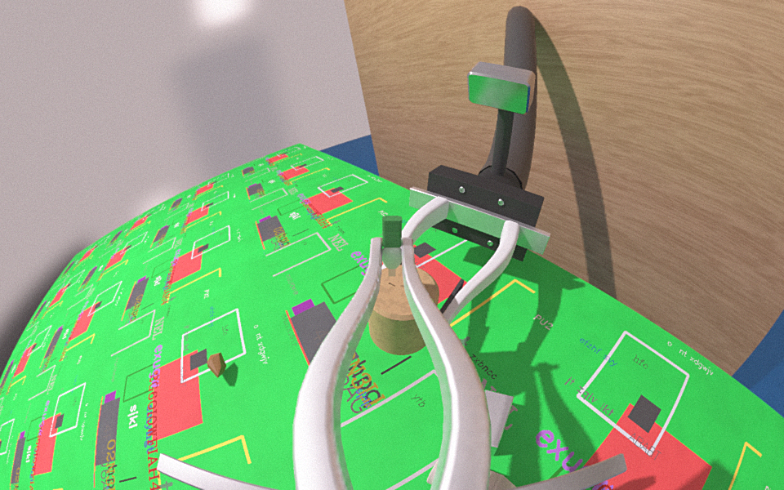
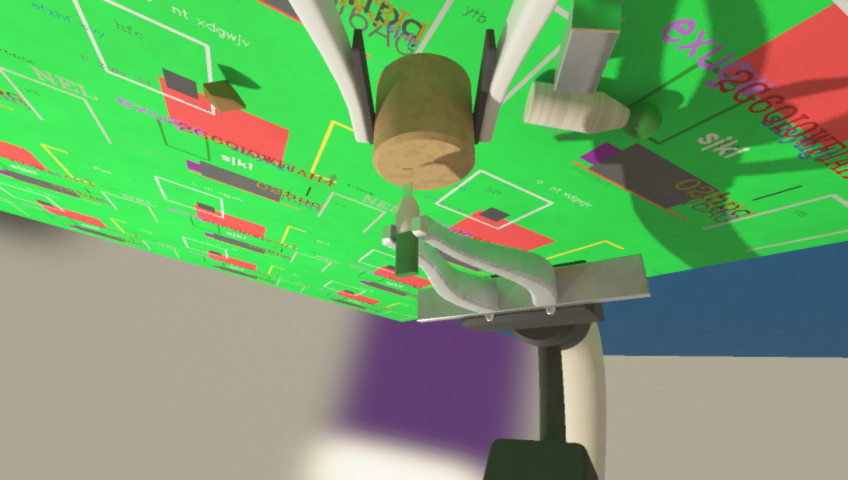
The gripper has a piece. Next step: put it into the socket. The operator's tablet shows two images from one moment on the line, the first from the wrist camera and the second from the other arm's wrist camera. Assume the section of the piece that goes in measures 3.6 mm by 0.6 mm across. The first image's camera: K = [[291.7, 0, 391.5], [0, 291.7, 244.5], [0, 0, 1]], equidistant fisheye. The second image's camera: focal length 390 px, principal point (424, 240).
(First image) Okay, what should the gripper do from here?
Turn the piece 33° clockwise, as seen from its tail end. Then push it straight in.
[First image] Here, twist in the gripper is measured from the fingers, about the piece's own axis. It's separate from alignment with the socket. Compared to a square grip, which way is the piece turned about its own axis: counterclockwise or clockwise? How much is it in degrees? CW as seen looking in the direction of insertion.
Can't tell exactly from this view: somewhere between 6° clockwise and 26° counterclockwise. I'd look again from closer, or from another side.
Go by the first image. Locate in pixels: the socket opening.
(392, 284)
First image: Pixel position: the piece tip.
(391, 276)
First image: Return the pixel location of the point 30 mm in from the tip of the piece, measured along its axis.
(392, 225)
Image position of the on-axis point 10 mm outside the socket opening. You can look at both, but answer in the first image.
(392, 270)
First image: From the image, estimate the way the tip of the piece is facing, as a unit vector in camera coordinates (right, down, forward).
[0.00, 0.77, 0.64]
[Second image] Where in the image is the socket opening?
(408, 168)
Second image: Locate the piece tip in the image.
(407, 183)
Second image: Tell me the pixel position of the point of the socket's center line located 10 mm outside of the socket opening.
(407, 193)
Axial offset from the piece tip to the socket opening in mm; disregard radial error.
6.1 mm
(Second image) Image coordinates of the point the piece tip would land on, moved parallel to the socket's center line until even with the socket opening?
(408, 168)
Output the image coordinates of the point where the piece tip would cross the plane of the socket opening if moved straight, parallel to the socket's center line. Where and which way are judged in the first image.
(391, 284)
